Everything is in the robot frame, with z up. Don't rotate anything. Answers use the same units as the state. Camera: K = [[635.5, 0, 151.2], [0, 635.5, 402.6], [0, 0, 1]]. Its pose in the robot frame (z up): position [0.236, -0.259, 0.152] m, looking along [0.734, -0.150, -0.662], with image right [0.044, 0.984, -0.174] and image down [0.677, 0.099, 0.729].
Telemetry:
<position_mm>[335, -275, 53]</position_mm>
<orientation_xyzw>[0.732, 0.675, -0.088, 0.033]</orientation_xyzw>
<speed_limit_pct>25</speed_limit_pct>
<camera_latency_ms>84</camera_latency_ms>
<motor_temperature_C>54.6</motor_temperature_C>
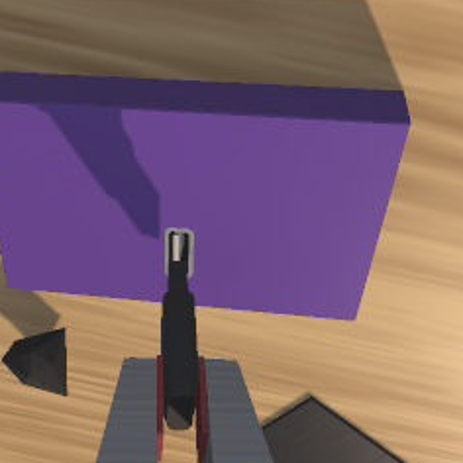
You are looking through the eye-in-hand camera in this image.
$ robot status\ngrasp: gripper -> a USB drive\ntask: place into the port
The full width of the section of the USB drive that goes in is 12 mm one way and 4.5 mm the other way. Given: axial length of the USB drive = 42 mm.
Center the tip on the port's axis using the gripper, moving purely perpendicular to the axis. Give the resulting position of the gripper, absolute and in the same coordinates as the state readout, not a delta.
[335, -276, 53]
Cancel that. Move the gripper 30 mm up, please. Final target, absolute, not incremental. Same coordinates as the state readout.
[335, -275, 83]
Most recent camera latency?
84 ms
